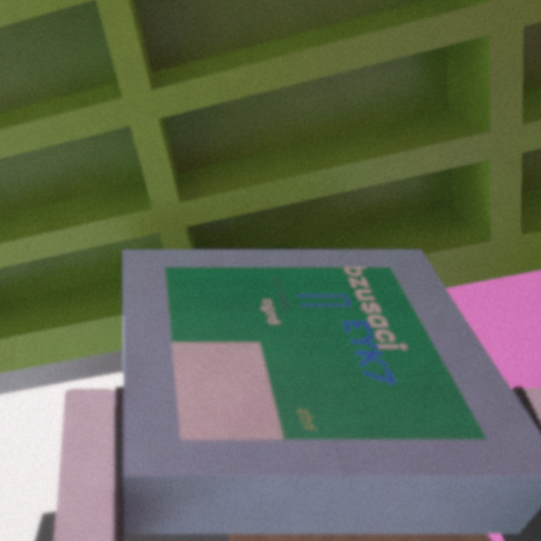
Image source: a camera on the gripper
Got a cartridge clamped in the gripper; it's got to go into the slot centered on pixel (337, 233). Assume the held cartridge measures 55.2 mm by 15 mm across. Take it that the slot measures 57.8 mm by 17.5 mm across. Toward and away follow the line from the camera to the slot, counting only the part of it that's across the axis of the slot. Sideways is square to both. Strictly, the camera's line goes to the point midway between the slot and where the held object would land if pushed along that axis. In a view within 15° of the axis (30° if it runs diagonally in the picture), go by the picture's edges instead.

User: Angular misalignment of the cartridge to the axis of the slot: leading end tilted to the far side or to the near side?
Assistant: near side
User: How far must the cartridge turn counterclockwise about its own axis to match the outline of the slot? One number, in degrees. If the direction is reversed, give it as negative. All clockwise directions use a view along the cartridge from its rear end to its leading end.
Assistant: 15.6
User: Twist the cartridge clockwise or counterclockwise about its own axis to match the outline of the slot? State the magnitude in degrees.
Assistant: counterclockwise, 15.6°
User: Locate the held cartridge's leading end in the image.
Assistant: [265, 279]
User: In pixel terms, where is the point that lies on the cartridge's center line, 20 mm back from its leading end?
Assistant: [289, 360]
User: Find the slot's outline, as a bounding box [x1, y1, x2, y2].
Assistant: [185, 159, 491, 298]
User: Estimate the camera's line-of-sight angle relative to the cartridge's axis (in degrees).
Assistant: 43.9°
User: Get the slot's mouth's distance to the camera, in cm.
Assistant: 12.4 cm
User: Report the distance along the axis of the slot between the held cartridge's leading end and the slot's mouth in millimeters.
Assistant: 8 mm
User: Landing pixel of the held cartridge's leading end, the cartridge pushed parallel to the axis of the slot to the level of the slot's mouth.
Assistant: [259, 259]
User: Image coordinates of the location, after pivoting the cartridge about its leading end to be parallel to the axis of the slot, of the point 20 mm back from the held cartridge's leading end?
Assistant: [287, 342]
